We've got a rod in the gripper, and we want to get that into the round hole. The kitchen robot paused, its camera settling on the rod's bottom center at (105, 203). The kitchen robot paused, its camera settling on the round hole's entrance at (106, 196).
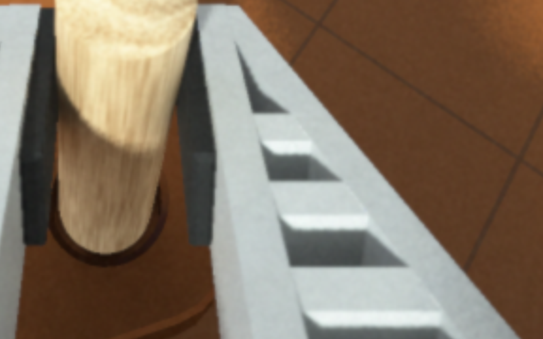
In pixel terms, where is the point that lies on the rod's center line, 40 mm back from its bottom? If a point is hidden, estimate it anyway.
(120, 54)

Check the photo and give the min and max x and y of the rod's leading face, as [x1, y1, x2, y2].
[59, 157, 151, 252]

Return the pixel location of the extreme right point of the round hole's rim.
(161, 196)

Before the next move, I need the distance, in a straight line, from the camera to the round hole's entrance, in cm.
12.0 cm

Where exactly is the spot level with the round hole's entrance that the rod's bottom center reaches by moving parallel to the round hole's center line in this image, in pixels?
(105, 212)

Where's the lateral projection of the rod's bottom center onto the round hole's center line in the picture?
(105, 187)

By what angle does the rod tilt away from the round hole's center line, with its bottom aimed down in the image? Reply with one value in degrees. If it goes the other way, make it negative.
+4.4

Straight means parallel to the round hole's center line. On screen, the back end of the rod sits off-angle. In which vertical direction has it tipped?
Up

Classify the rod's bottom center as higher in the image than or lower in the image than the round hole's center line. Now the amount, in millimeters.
lower, 2 mm

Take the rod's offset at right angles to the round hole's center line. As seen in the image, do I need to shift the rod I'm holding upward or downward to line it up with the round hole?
upward

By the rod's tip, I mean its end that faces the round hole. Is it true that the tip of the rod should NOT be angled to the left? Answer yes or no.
yes

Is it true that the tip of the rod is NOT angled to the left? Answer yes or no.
no
